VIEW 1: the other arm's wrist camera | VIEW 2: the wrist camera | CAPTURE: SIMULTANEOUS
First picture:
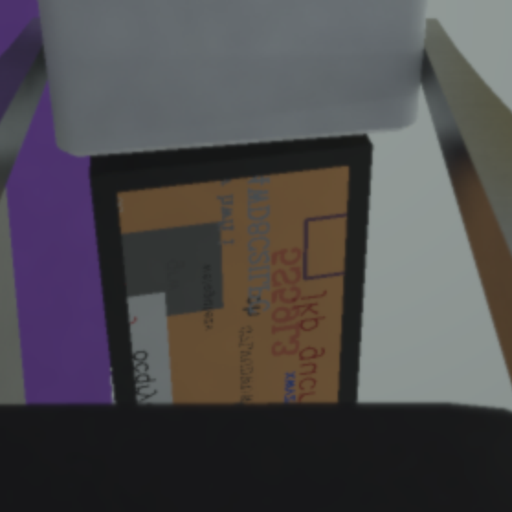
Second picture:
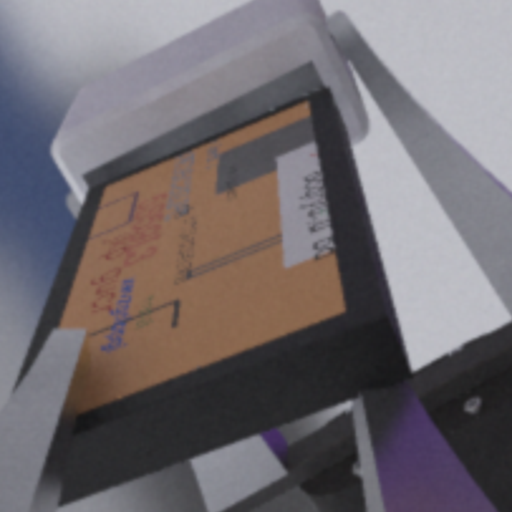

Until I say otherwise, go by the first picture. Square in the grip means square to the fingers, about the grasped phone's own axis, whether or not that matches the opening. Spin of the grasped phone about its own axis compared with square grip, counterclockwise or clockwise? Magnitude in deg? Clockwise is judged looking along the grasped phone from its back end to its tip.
24° counterclockwise
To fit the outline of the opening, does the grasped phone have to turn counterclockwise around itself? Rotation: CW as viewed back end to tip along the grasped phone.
Yes
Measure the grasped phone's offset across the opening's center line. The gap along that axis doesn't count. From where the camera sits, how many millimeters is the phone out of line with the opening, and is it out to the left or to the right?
2 mm, to the left
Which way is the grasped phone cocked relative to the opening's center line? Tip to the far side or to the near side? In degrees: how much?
0°
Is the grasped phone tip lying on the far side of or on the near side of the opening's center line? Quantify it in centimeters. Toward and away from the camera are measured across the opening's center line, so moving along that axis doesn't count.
0.3 cm to the near side
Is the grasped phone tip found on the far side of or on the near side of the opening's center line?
Near side
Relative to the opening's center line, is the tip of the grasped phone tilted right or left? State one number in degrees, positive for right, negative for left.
0
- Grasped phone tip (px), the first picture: [231, 145]
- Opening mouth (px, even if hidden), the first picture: [238, 103]
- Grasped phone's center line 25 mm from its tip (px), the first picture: [234, 238]
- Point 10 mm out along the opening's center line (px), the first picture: [238, 142]
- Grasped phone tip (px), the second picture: [215, 158]
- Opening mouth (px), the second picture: [205, 140]
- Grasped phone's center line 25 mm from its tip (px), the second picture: [212, 197]
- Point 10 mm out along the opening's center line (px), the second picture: [203, 154]
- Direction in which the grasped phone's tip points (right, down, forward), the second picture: [0.01, -0.44, 0.90]
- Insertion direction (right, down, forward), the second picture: [0.01, -0.44, 0.90]
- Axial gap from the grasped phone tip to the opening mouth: 0.9 cm
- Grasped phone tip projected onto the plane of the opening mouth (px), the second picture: [216, 145]
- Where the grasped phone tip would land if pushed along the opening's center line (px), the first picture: [231, 109]
